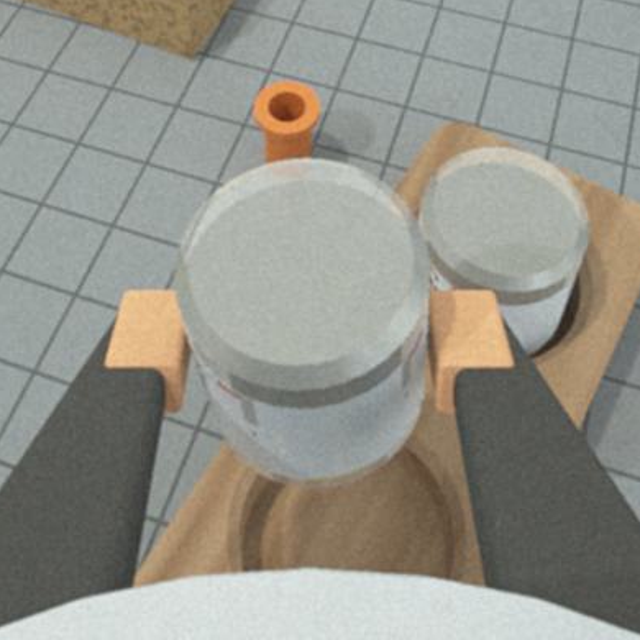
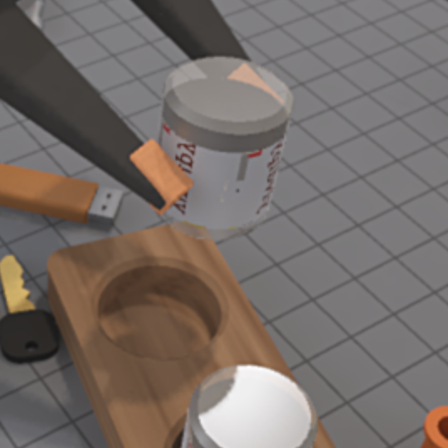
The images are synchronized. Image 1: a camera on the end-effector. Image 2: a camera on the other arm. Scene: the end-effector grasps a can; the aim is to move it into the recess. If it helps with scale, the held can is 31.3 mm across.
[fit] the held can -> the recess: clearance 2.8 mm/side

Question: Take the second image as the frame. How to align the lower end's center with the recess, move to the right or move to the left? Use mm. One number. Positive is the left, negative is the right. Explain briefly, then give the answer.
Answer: Lower end at [207, 205], recess at [159, 305]
Gap along the axis ≈ 41.6 mm
Pushed straight in, it lands at [191, 308]
Its miss has a component of 32.0 px to the right
Scale that way ≈ 3.39 px/mm
Offset = 32.0 / 3.39 = 9.4 mm
Answer: +9.4

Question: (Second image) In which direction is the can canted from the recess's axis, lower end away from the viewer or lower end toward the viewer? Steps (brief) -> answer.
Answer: Lower end at [207, 205]
30 mm back along its center line: [225, 110]
If it were straight, that would be at [221, 114]
The difference has a component of 4.3 px away from the viewer
At about 2.54 px/mm, that's 4.3 / 2.54 = 1.7 mm
Its top leans asin(1.7 / 30) = 3° that way, so its lower end points toward the viewer
Answer: Toward

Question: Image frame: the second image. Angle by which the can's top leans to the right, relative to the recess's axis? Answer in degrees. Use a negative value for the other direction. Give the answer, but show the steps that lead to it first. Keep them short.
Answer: Lower end at [207, 205]
30 mm back along its center line: [225, 110]
If it were straight, that would be at [221, 114]
The difference has a component of 3.3 px to the right
At about 4.16 px/mm, that's 3.3 / 4.16 = 0.8 mm
Its top leans asin(0.8 / 30) = 2° that way, so its lower end points to the left
Answer: +2
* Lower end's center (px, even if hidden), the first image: [317, 381]
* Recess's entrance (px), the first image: [346, 529]
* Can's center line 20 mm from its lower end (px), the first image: [308, 318]
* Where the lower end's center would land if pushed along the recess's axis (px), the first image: [315, 481]

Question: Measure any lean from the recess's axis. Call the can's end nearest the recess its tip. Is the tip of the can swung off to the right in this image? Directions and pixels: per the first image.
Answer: Yes.

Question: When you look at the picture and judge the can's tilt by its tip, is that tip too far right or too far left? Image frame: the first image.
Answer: The tip is too far right.
